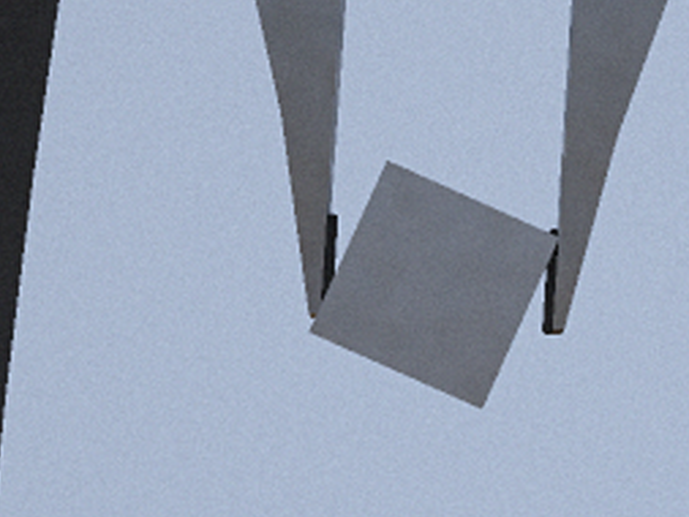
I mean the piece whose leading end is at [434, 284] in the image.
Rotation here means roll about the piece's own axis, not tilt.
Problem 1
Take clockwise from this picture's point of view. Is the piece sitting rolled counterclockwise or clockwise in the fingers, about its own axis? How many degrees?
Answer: clockwise, 20°

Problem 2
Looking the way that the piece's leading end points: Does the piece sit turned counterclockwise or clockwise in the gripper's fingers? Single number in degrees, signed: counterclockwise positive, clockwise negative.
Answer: 20
